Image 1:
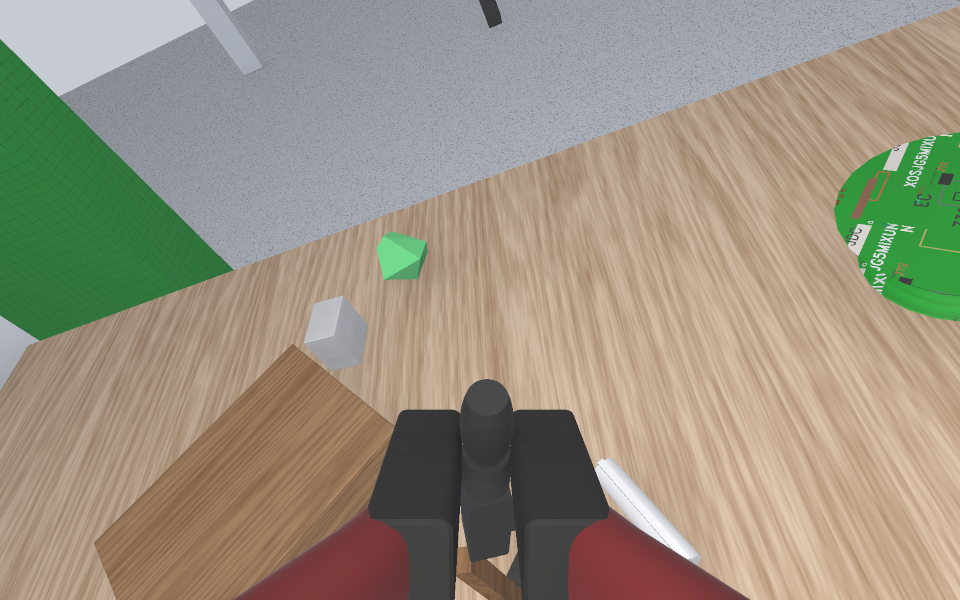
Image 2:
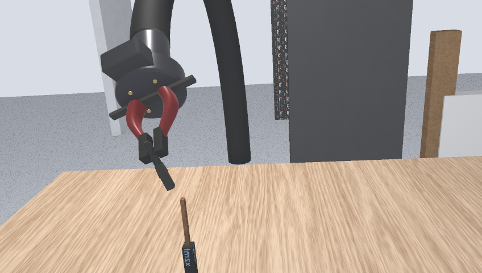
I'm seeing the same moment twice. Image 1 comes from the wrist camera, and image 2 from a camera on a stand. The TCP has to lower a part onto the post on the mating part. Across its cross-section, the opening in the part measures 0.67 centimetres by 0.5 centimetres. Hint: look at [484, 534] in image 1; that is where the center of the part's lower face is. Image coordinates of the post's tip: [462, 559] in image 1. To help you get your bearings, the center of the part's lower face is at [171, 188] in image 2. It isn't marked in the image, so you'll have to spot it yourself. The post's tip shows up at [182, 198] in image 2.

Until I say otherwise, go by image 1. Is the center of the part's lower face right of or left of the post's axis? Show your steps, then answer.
Leading end at [484, 534], post at [462, 559]
Gap along the axis ≈ 13.1 mm
Pushed straight on, it lands at [504, 553]
Its miss has a component of 42.8 px right
Scale that way ≈ 3.91 px/mm
Offset = 42.8 / 3.91 = 10.9 mm
Answer: right

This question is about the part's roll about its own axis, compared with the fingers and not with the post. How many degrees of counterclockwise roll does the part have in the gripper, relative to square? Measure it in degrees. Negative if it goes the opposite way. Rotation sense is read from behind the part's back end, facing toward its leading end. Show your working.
Across its leading end, its midline runs from [465, 539] to [503, 530]
Square in the fingers, that would run from [465, 534] to [504, 534]
So it's rolled about 13° counterclockwise
Answer: 13

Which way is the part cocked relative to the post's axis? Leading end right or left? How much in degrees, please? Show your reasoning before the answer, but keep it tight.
Leading end at [484, 534]
50 mm back along its center line: [486, 422]
If it were straight, that would be at [372, 429]
The difference has a component of 107.2 px right
At about 5.8 px/mm, that's 107.2 / 5.8 = 18.5 mm
Its back end leans asin(18.5 / 50) = 22° that way, so its leading end points left
Answer: left, 22 degrees

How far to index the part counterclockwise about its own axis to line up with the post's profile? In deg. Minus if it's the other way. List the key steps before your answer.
Across its leading end, its midline runs from [465, 539] to [503, 530]
Matched to the post, that would run from [465, 535] to [504, 534]
So it's rolled about 12° counterclockwise
Answer: -12

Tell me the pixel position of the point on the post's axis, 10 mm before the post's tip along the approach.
[445, 546]

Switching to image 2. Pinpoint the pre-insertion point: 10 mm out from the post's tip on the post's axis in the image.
[181, 190]

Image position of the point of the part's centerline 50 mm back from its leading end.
[149, 148]

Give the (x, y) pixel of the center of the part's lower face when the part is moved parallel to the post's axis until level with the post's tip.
[172, 198]

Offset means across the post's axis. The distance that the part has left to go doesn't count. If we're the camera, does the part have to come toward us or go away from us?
toward us
